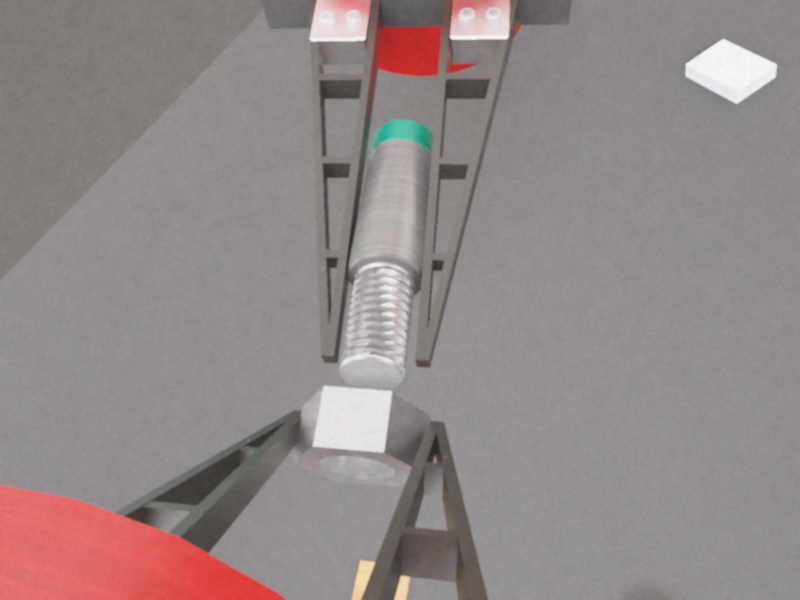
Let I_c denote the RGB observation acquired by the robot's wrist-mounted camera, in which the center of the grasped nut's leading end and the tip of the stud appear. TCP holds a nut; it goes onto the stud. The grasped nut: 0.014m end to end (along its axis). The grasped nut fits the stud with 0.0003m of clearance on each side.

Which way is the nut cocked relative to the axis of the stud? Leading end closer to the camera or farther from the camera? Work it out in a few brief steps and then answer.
If it were straight, the nut would be seen about 62° from end-on
It's seen about 70° from end-on
Its rear end leans 70 - 62 = 8° farther from the camera, so its leading end points closer to the camera
Answer: Closer

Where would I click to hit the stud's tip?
(371,375)

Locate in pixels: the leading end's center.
(366,409)

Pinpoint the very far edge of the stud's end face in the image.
(368,390)

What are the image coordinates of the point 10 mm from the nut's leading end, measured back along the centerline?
(359,451)

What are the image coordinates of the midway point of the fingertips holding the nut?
(367,426)

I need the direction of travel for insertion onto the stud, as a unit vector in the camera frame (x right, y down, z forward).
[0.10, -0.80, 0.60]

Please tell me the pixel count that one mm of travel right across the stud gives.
4.3

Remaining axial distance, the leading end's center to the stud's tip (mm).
9.1 mm

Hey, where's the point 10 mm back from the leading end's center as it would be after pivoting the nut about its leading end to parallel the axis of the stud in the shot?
(360,449)

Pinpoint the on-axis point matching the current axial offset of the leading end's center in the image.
(366,409)

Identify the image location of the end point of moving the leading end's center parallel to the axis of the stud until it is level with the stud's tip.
(371,375)

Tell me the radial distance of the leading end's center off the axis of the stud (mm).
0.0 mm
